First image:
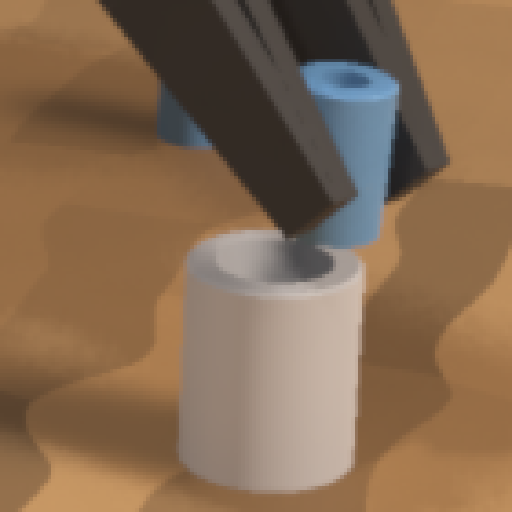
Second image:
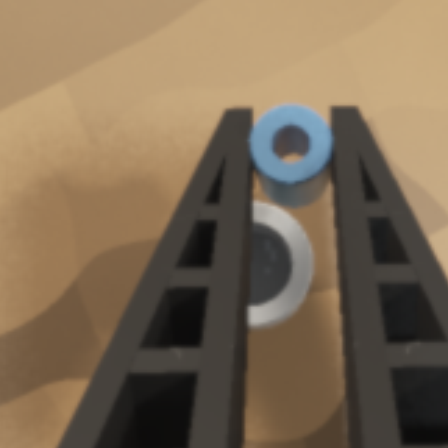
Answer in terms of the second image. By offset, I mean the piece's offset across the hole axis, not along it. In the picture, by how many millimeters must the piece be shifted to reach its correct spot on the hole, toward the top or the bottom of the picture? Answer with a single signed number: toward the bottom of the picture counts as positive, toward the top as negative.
+10.9 mm
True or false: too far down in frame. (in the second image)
False
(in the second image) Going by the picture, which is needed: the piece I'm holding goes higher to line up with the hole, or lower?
lower
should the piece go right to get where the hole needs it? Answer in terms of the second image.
no
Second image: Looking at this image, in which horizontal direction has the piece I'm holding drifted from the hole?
To the right.
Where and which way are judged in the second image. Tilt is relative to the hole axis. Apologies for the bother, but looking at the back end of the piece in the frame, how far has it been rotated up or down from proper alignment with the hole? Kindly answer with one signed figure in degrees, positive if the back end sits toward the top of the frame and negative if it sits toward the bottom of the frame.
+3°
